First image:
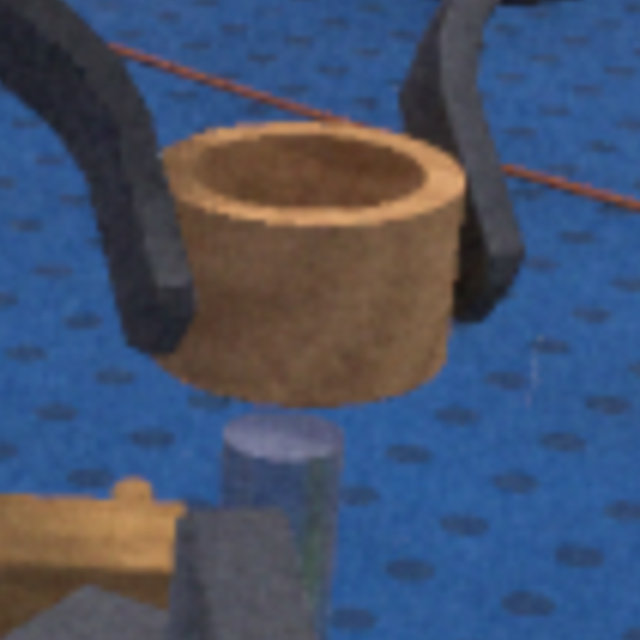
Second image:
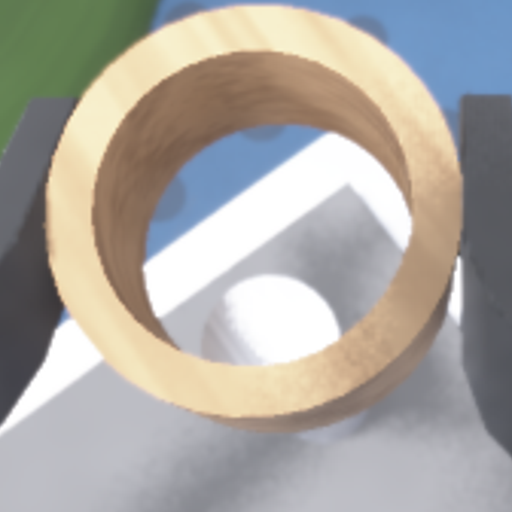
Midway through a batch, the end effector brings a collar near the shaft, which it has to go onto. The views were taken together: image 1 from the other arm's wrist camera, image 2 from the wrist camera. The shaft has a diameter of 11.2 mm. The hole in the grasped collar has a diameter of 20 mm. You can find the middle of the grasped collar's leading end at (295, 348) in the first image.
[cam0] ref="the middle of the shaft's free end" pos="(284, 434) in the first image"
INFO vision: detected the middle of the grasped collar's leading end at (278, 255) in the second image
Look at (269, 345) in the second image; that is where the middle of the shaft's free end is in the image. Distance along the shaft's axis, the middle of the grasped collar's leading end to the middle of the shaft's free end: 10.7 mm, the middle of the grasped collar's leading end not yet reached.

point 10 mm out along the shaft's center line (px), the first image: (291, 331)
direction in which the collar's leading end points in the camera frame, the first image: [0.01, 0.86, 0.52]
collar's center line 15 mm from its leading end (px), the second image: (251, 206)
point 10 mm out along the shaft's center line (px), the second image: (252, 329)
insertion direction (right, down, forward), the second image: [0.00, 0.23, 0.97]
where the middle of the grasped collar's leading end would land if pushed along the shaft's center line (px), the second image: (294, 279)
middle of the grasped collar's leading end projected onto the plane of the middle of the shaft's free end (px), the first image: (286, 460)
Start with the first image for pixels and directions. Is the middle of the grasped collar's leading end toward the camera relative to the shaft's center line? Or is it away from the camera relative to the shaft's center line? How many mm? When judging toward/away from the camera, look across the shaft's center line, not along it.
toward, 5.7 mm
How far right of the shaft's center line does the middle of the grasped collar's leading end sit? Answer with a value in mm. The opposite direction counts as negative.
0.4
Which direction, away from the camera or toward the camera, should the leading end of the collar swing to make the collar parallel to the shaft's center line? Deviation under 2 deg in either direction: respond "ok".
ok
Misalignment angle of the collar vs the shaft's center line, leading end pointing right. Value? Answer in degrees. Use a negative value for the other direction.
0
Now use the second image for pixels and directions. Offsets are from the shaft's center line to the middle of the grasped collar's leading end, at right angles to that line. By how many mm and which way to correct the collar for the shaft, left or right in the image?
1.9 mm left
